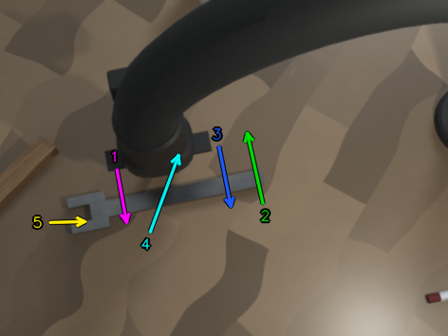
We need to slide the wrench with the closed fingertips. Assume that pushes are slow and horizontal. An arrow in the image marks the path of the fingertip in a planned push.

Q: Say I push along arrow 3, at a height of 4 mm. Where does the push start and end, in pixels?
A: From (219, 146) to (230, 206)

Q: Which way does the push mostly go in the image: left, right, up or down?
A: down

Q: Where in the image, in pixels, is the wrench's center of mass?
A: (158, 199)

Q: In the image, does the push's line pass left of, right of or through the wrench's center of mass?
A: Right of it

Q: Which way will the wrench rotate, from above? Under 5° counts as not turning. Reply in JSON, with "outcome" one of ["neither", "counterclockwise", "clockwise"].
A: {"outcome": "clockwise"}
